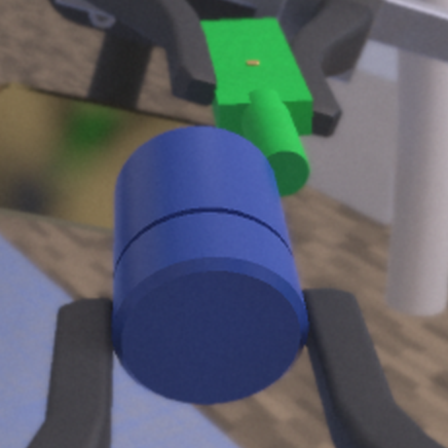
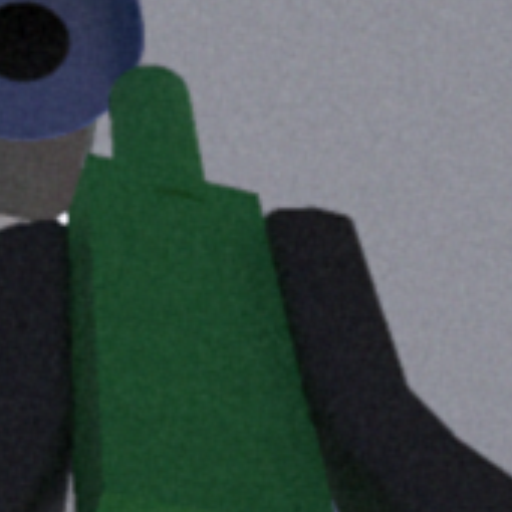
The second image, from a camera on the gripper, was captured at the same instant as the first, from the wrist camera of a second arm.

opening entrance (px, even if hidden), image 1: (195, 195)
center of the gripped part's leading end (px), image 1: (283, 174)
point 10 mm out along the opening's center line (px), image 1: (190, 149)
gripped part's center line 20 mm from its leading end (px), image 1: (259, 103)
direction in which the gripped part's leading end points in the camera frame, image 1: [0.06, 0.53, -0.85]
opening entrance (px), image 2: (22, 42)
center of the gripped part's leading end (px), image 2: (149, 99)
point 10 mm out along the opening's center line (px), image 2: (20, 117)
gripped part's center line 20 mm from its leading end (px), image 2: (168, 250)
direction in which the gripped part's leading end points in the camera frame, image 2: [-0.04, -0.48, 0.88]
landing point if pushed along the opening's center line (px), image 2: (147, 85)
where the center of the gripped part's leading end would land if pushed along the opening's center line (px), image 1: (286, 183)
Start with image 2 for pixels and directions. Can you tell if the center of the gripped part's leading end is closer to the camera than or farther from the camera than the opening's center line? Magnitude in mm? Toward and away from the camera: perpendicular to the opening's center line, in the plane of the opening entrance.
4.2 mm farther
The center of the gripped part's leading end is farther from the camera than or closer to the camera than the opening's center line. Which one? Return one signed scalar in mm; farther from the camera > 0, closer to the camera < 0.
4.2
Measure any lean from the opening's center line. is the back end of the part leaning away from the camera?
no
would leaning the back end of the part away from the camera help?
yes
